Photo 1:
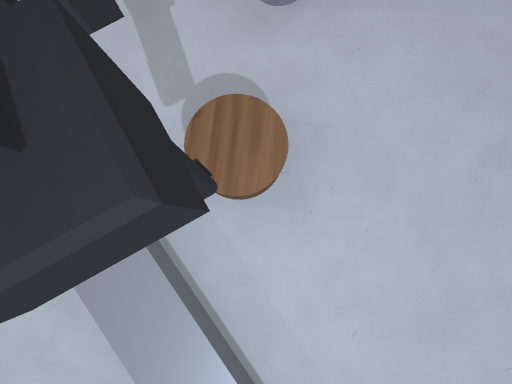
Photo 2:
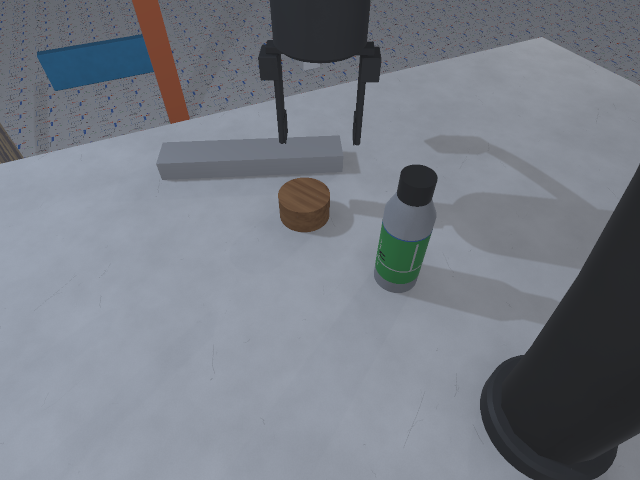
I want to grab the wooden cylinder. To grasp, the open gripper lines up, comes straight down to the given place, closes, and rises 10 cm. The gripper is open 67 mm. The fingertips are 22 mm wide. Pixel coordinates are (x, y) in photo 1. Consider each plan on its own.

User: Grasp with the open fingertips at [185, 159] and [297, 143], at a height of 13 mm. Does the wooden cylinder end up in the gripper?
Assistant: Yes.

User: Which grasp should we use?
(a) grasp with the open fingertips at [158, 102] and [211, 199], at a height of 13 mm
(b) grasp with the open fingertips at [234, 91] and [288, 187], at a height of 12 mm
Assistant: (b)

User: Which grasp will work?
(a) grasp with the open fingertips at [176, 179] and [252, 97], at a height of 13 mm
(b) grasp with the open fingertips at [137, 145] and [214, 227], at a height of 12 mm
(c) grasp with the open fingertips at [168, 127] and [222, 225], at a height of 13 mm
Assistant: (a)
